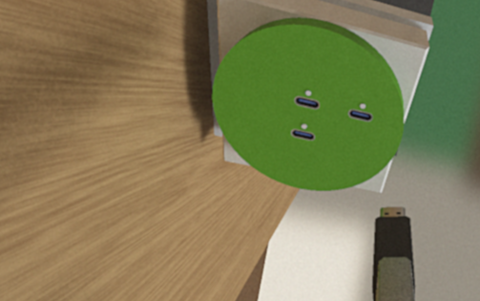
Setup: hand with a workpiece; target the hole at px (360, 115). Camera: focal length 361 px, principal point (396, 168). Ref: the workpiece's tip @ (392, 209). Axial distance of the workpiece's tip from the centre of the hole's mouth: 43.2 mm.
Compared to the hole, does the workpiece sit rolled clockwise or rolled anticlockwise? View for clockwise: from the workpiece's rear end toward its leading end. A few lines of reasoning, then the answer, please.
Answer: Across its leading end, its midline runs from (379, 209) to (405, 209)
Matched to the hole, that would run from (380, 207) to (404, 211)
So it's rolled about 16° anticlockwise
=> anticlockwise
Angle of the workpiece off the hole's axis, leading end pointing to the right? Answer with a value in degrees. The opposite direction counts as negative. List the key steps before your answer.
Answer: Leading end at (392, 209)
10 mm back along its center line: (392, 231)
If it were straight, that would be at (392, 233)
The difference has a component of 0.7 px to the right
At about 3.32 px/mm, that's 0.7 / 3.32 = 0.2 mm
Its rear end leans asin(0.2 / 10) = 1° that way, so its leading end points to the left
=> -1
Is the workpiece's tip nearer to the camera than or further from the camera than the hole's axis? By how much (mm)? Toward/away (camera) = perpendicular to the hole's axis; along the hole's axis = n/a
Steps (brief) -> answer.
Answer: Leading end at (392, 209), hole at (360, 115)
Gap along the axis ≈ 43.2 mm
Pushed straight in, it lands at (394, 135)
Its miss has a component of 16.7 px further from the camera
Scale that way ≈ 2.09 px/mm
Offset = 16.7 / 2.09 = 8.0 mm
=> further, 8.0 mm
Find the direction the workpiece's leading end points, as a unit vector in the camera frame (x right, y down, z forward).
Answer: [-0.02, -0.58, 0.81]
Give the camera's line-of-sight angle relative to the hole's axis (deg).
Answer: 31°
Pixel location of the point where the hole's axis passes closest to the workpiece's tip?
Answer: (348, 186)
